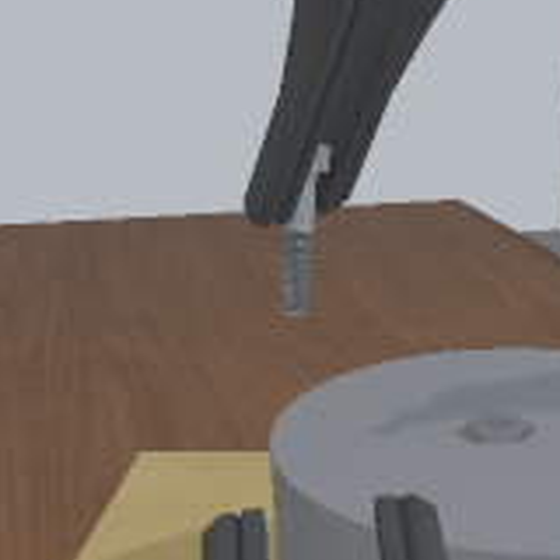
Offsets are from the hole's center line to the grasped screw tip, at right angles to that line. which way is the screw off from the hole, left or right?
left

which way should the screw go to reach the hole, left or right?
right

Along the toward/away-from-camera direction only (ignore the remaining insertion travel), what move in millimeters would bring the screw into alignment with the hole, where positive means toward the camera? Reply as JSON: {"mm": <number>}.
{"mm": -15}

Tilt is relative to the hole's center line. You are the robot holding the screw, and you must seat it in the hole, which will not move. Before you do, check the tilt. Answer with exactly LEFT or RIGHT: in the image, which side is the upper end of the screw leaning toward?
RIGHT
